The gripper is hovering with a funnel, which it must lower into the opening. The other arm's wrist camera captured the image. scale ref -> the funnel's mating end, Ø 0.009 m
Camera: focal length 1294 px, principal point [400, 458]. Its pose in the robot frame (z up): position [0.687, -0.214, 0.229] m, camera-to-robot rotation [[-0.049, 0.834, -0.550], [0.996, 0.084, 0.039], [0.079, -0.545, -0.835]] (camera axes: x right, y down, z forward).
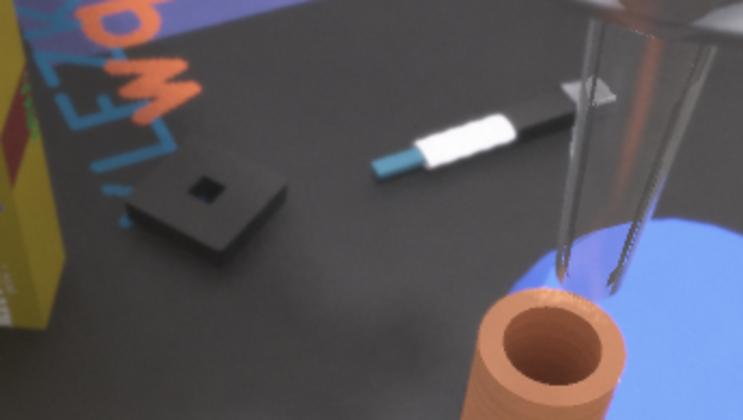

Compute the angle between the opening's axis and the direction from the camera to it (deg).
40 deg
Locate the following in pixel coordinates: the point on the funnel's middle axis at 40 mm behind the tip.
[652, 37]
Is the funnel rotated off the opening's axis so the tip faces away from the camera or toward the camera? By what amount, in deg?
Away, 20 deg
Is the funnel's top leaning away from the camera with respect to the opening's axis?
No
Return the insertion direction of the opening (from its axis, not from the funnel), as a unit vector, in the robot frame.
[0.00, 0.00, -1.00]
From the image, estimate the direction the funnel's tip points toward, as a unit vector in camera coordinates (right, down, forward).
[0.04, 0.25, 0.97]
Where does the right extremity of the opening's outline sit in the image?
[601, 358]
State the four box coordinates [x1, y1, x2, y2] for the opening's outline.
[503, 306, 602, 385]
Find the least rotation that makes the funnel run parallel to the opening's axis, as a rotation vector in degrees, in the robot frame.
[-6, -19, 0]
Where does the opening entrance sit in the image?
[552, 345]
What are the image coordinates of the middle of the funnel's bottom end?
[591, 267]
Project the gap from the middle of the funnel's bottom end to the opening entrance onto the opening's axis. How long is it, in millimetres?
12 mm
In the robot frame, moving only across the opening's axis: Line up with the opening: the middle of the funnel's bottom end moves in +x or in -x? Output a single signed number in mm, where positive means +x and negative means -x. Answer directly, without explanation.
1
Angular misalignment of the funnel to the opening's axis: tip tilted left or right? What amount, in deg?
Right, 1 deg
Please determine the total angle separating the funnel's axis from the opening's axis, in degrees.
20 deg
